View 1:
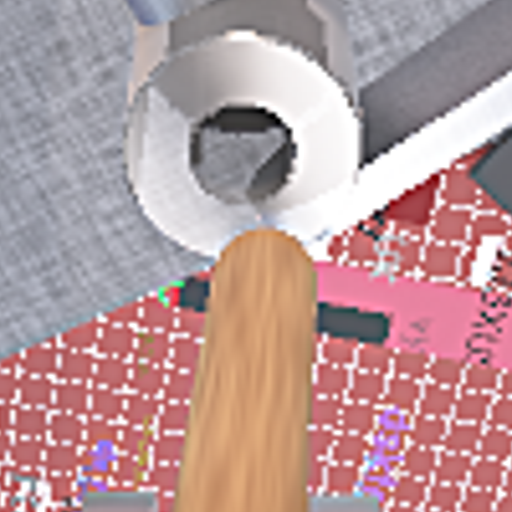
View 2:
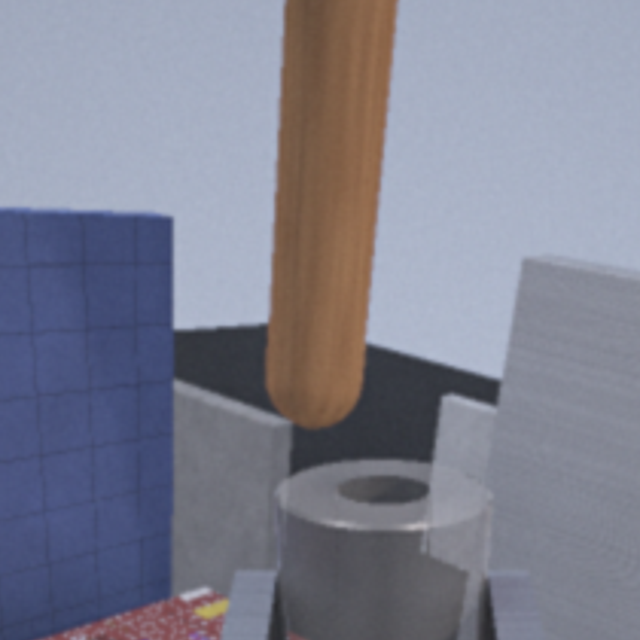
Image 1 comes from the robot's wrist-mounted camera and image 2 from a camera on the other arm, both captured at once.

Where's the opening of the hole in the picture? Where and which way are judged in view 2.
[383, 489]
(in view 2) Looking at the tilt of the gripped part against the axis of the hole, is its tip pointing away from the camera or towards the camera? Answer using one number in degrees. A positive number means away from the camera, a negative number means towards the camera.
-1
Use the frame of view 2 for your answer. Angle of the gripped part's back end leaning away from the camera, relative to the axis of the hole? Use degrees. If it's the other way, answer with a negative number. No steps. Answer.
1
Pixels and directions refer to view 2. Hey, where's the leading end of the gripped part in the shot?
[310, 425]
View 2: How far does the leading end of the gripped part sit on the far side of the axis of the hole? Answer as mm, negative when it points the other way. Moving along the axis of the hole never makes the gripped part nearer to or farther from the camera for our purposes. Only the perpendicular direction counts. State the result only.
2
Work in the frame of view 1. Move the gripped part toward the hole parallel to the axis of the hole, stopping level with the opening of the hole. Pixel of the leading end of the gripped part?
[266, 228]
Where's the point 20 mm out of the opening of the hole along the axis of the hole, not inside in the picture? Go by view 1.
[243, 269]
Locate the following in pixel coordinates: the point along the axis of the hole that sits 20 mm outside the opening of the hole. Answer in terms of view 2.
[386, 268]
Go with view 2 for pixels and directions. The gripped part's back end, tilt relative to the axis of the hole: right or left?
right
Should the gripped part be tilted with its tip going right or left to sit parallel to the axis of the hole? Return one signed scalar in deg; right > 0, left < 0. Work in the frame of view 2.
6
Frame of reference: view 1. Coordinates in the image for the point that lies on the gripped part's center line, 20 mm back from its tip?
[255, 368]
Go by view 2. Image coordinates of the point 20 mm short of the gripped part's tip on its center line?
[327, 195]
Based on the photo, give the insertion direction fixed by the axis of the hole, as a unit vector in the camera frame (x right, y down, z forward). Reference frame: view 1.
[0.01, -0.66, 0.75]
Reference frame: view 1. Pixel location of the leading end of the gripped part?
[267, 260]
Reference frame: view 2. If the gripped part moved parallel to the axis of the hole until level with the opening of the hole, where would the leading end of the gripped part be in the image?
[312, 483]
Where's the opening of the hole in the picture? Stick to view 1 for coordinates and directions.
[242, 156]
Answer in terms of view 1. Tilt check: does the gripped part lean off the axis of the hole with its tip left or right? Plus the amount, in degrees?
3 degrees right
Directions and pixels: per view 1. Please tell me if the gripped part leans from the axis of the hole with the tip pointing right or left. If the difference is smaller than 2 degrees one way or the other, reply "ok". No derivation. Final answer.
right
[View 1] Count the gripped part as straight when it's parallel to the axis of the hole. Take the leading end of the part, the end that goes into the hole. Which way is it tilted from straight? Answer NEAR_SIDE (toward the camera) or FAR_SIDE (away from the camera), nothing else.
FAR_SIDE
